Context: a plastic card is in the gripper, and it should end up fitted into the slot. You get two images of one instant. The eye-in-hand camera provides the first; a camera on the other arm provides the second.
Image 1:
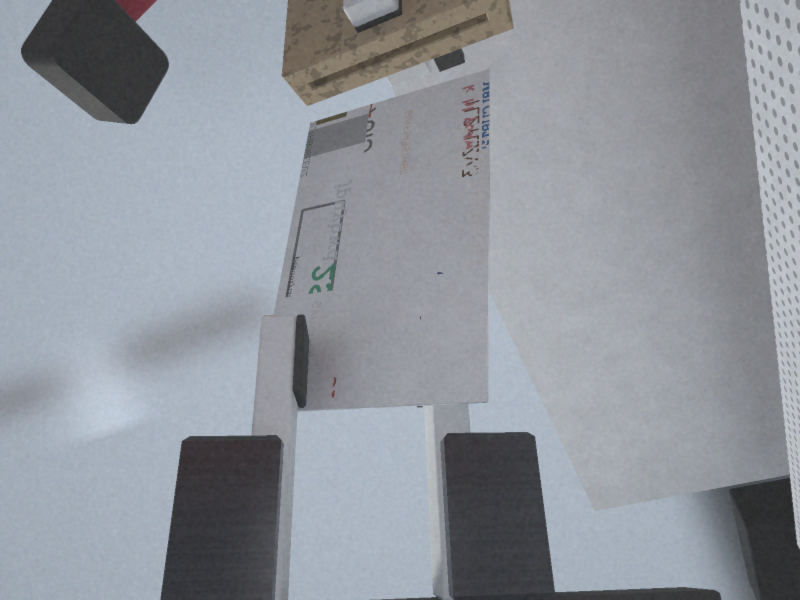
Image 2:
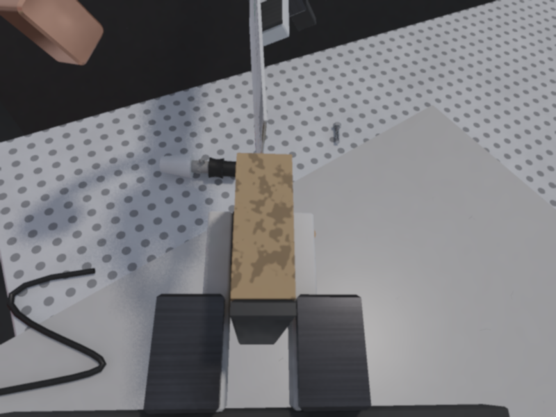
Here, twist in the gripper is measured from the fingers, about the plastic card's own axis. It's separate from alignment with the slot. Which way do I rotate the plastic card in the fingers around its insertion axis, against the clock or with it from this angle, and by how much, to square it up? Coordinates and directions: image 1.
With the clock, 30°

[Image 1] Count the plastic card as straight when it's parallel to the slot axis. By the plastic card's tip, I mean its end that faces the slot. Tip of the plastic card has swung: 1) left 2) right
2
